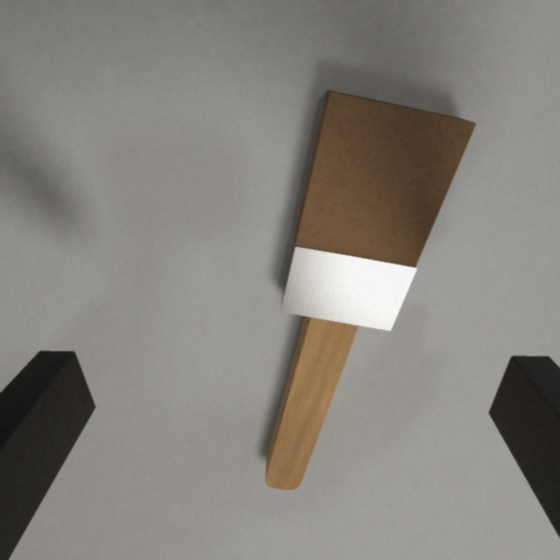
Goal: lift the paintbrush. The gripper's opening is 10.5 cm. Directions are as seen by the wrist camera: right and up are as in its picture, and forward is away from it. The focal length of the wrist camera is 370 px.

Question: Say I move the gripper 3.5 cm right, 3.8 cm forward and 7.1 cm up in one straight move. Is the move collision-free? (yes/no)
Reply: no

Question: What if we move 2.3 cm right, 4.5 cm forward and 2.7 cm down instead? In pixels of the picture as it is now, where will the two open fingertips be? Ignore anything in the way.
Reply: (207, 420) and (488, 424)
